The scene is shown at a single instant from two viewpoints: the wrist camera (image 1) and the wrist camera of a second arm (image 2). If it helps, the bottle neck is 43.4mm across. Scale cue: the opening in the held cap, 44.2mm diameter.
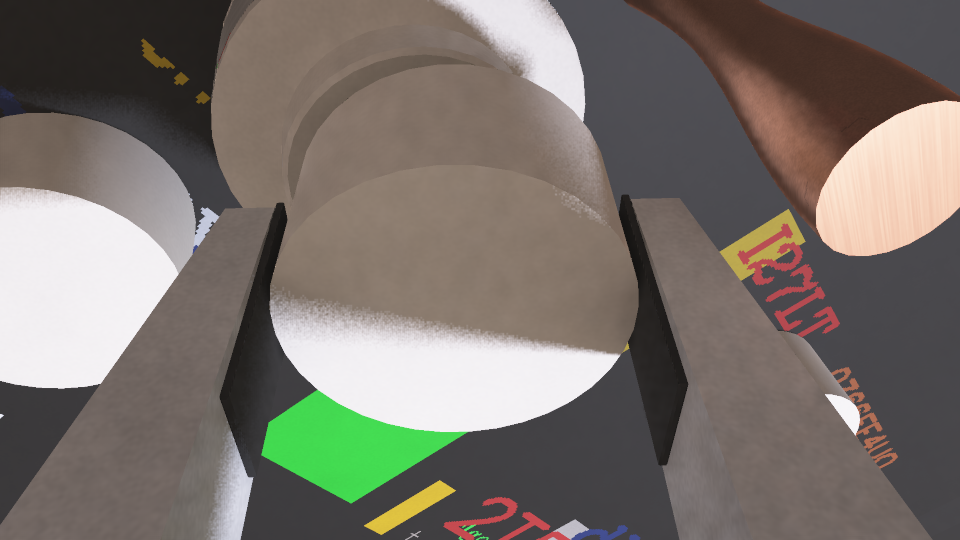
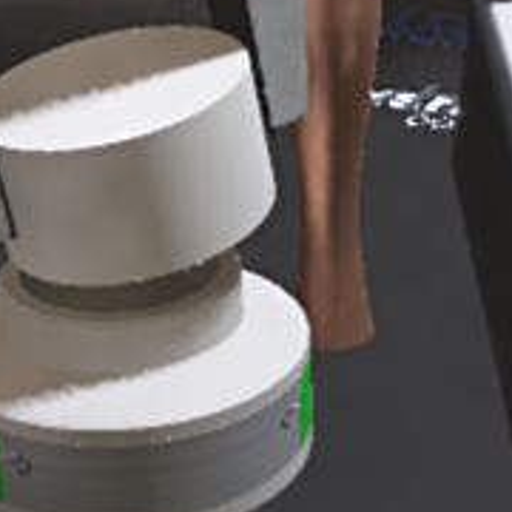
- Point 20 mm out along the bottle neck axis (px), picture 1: (436, 248)
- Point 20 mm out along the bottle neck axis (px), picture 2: (111, 162)
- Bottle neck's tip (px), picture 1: (417, 174)
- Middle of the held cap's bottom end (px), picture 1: (454, 206)
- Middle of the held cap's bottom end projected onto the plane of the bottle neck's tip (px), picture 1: (444, 173)
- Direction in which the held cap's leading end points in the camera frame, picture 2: [0.20, 0.88, 0.42]
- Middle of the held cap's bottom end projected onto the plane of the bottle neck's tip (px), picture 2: (143, 262)
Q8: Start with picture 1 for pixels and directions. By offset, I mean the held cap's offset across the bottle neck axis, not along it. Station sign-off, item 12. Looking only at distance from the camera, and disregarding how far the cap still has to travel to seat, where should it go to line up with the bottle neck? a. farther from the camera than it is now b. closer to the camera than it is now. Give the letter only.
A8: b
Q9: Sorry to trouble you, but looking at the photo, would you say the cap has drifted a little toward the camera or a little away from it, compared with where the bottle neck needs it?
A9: away
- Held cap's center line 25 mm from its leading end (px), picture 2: (108, 85)
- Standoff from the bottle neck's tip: 9 mm
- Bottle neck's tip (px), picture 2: (119, 267)
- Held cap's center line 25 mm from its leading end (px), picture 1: (455, 317)
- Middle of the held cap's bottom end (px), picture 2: (140, 214)
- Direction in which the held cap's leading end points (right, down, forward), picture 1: [-0.03, -0.65, 0.76]
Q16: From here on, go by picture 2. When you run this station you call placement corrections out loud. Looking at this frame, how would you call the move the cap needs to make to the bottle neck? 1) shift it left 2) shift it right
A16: 1
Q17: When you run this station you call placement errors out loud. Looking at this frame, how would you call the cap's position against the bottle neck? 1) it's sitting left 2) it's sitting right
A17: 2
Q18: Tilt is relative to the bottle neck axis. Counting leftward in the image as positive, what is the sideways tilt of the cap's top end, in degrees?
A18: 9.1°
